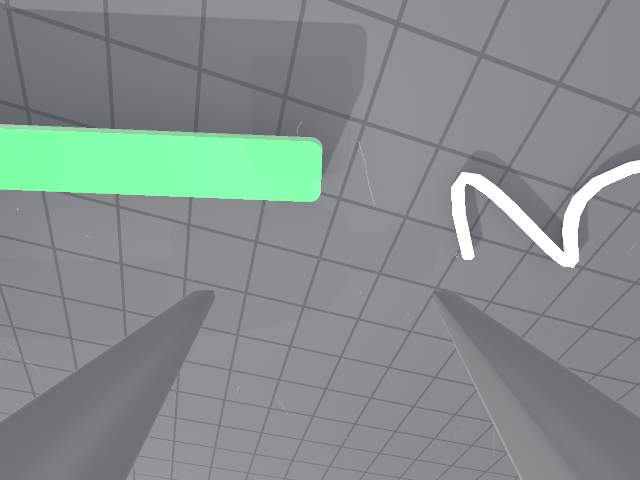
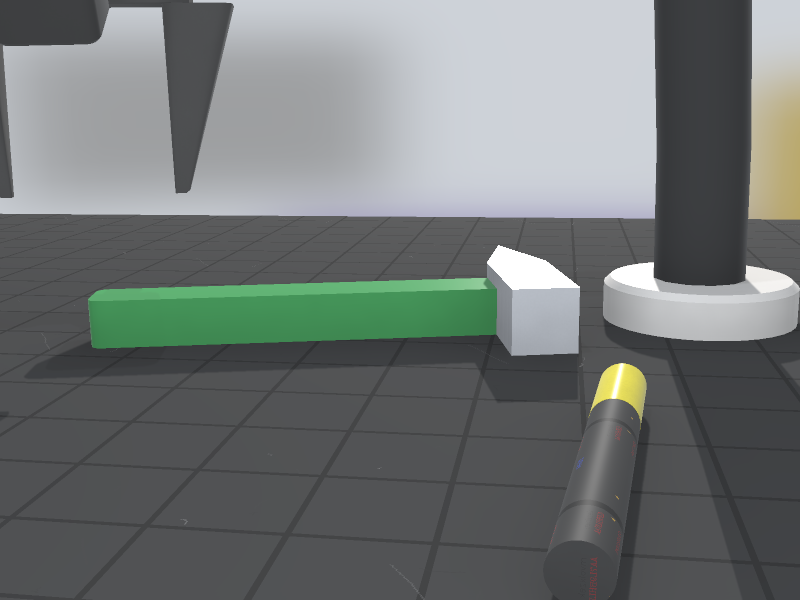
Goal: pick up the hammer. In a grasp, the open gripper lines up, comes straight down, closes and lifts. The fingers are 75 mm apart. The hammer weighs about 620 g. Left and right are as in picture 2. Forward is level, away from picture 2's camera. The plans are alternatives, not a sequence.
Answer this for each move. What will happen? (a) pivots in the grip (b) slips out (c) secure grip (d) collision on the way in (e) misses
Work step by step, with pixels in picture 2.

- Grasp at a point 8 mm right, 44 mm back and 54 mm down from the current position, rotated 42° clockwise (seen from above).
Open fingertips: [40, 317] and [150, 338]
Their height above the table: 9 mm
Way in: clear.
The fingers overlap it by 12 mm from their tips.
They meet a corner or a slope.
That's too steep for friction to hold.
Answer: b

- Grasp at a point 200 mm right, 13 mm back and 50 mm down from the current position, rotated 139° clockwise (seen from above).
Open fingertips: [469, 311] and [561, 284]
Their height above the table: 14 mm
Way in: clear.
The fingers overlap it by 15 mm from their tips.
They meet a corner or a slope.
That's too steep for friction to hold.
Answer: b
